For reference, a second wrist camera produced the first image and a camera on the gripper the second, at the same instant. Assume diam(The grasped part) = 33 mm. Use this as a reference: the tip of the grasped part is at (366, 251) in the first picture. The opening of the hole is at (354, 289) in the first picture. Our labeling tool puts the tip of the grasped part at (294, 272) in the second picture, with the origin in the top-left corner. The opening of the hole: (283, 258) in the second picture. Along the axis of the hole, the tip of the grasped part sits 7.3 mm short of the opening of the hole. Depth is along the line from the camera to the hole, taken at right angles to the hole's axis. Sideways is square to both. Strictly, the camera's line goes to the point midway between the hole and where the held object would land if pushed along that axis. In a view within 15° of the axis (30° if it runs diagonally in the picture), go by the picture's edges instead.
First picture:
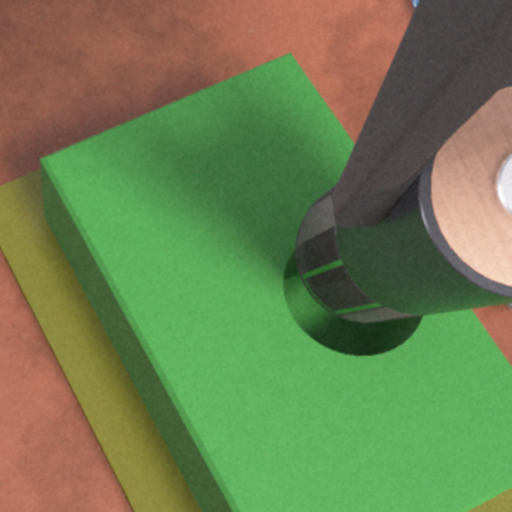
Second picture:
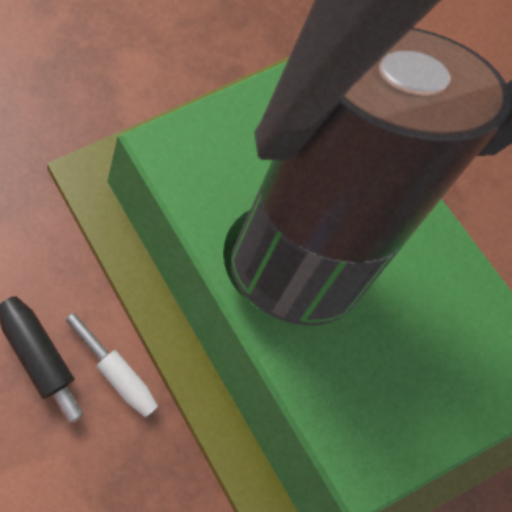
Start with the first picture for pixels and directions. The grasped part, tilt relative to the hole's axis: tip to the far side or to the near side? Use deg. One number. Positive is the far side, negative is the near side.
13
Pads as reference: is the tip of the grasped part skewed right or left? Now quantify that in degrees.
1° right
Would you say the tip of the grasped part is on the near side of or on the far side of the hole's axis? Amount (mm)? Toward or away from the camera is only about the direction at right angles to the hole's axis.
5.2 mm to the far side
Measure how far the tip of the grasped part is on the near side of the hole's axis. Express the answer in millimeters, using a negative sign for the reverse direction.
-5.2
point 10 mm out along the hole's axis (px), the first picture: (370, 271)
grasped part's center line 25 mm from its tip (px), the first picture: (417, 231)
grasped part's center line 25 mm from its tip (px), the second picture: (332, 208)
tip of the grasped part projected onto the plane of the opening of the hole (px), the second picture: (283, 280)
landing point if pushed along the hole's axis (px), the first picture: (354, 264)
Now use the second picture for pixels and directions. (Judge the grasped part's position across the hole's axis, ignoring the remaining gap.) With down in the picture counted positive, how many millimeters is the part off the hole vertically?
6.3 mm
